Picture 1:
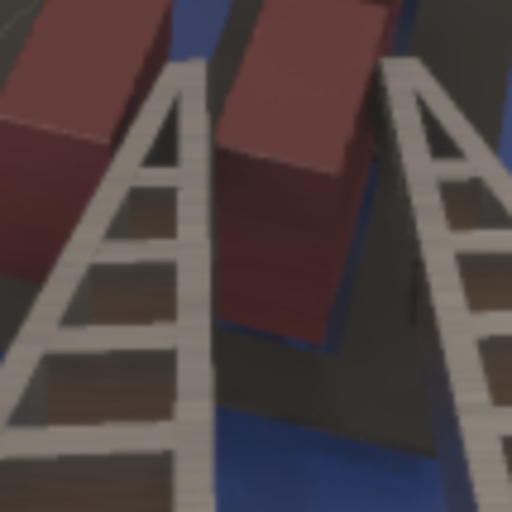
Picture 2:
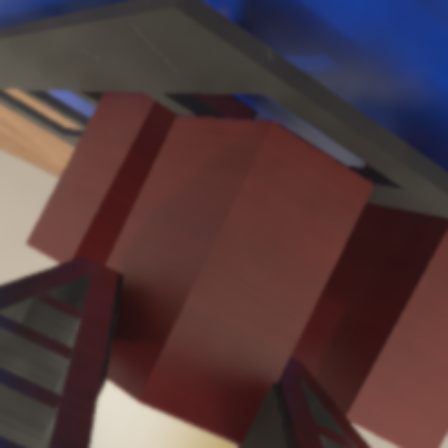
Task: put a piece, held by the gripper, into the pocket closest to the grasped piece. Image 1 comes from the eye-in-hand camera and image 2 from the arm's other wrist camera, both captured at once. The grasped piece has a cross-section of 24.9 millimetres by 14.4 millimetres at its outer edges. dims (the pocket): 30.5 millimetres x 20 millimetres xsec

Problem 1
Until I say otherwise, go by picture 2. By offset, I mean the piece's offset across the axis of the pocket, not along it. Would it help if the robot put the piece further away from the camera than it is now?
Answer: Yes

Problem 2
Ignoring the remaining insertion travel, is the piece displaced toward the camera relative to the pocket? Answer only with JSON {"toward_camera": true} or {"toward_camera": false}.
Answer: {"toward_camera": true}

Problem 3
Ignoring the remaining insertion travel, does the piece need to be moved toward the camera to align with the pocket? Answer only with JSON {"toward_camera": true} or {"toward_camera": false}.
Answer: {"toward_camera": false}

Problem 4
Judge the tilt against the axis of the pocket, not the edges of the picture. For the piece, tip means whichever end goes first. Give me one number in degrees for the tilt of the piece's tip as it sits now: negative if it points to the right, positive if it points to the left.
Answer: +2°

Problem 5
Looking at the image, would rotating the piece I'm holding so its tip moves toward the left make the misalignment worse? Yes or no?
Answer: Yes
